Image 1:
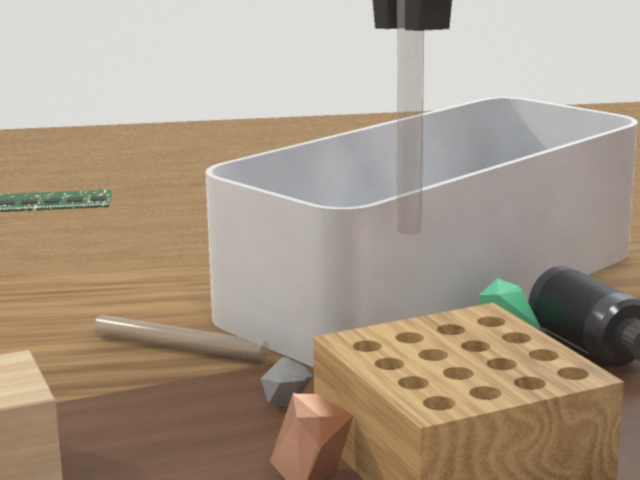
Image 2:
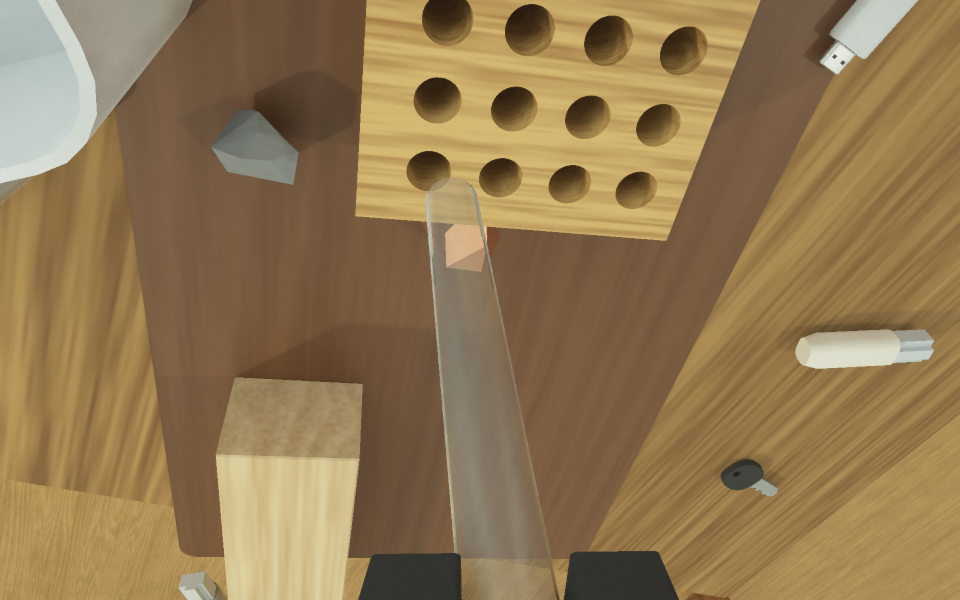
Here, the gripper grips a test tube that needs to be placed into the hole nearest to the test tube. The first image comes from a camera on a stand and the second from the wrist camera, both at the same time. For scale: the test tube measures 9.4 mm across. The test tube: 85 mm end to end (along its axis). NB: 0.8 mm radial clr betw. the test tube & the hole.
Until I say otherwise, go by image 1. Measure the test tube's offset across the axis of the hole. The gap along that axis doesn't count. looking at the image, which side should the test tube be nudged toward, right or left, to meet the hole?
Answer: right
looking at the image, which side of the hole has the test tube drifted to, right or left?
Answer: left
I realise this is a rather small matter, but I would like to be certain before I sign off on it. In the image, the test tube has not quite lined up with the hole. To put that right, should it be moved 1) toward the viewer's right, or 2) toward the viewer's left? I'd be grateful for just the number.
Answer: 1
